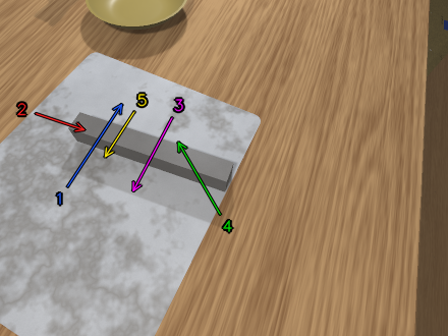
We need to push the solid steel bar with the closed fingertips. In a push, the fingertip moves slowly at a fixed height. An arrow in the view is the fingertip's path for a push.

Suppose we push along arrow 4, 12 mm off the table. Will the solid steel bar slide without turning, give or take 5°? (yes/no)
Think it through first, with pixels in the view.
The push goes from [220, 214] to [178, 142].
In the view, it goes mostly up.
The center of mass is at [150, 151].
The push's line passes right of the center of mass.
Pushing up, right of the center of mass, turns it counterclockwise.
Answer: no
